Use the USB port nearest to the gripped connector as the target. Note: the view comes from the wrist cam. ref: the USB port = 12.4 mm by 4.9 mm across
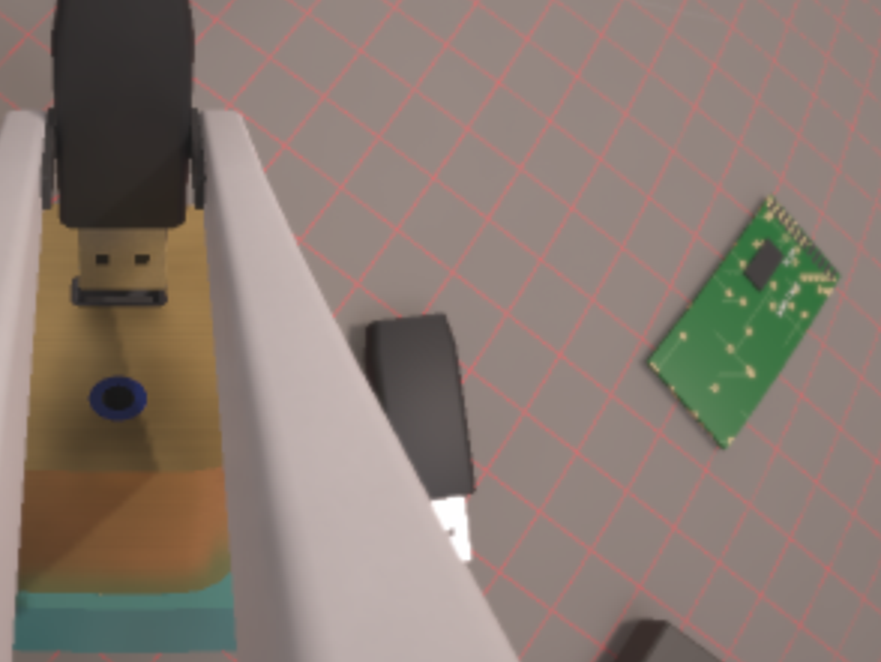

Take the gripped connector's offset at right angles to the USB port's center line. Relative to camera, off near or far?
Near
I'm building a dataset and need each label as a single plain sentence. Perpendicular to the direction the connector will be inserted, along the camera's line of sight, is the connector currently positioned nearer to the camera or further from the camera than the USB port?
It is positioned nearer to the camera.
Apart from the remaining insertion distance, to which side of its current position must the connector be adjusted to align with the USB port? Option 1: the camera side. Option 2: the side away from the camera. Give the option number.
2
